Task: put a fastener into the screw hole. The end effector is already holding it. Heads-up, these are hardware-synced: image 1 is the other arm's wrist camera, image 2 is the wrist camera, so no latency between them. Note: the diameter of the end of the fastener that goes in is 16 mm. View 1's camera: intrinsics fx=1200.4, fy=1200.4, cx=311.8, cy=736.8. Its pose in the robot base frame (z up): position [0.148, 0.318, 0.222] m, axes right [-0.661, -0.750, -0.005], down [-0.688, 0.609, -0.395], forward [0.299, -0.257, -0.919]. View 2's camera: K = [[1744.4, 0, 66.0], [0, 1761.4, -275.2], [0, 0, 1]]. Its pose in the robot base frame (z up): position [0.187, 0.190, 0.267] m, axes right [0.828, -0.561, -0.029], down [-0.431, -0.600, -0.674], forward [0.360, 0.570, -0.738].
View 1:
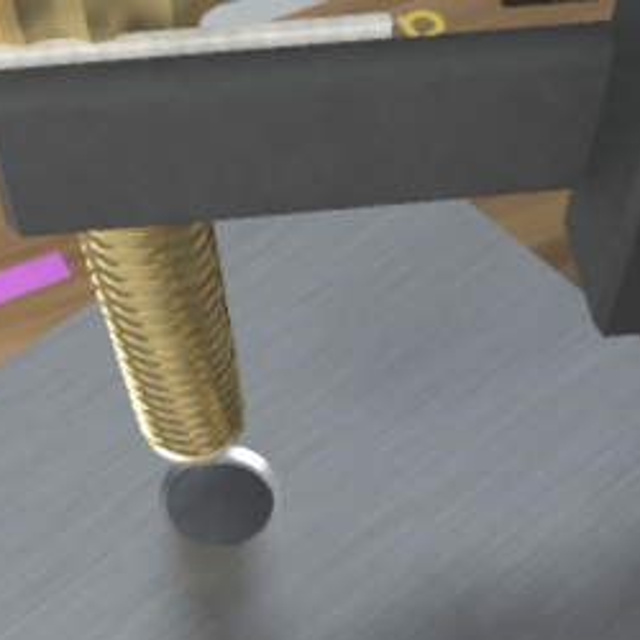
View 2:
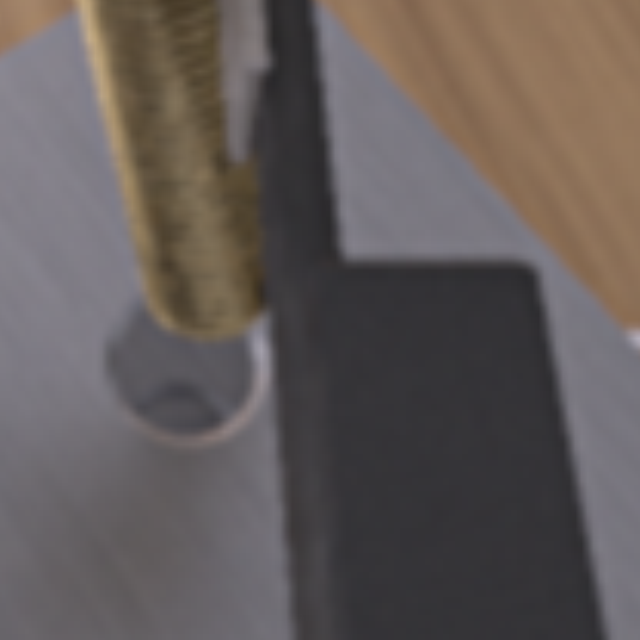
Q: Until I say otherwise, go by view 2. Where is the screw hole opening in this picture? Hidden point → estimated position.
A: (185, 360)

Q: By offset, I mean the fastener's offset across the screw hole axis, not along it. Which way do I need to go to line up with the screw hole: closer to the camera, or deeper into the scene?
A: Closer to the camera.

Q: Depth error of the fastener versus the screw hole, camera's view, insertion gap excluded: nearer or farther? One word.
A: farther

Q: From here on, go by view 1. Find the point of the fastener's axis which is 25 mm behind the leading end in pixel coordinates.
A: (167, 313)

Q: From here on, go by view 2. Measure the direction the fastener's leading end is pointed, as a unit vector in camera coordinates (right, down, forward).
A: [0.14, 0.70, 0.70]

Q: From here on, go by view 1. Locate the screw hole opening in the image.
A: (220, 496)

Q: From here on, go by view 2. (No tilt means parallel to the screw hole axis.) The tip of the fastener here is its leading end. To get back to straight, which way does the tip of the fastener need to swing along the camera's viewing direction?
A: Away from the camera

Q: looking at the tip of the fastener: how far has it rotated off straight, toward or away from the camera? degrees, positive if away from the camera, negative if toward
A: -2°

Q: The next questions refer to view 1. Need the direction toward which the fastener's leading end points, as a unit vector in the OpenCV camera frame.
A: [0.04, 0.29, 0.96]

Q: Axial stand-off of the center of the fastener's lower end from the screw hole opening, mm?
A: 17 mm

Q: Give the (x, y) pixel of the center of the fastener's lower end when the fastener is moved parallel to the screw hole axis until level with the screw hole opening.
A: (203, 485)

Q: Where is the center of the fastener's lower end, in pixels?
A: (193, 418)

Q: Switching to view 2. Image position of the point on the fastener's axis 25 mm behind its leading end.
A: (191, 161)

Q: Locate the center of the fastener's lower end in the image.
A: (209, 278)

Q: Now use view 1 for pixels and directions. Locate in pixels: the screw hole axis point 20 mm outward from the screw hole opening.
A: (209, 417)

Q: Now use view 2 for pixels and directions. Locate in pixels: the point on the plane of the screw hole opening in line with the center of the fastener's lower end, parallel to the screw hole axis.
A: (205, 340)

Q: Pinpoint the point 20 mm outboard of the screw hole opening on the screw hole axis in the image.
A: (189, 287)

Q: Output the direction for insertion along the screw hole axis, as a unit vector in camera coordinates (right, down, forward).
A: [0.03, 0.67, 0.74]

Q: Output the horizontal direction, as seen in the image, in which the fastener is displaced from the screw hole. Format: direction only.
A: right

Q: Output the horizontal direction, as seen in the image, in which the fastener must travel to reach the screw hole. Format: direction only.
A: left

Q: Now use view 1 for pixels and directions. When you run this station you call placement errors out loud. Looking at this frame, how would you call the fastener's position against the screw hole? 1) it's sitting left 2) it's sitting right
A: 1

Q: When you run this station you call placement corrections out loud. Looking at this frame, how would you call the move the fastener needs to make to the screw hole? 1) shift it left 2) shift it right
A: 2
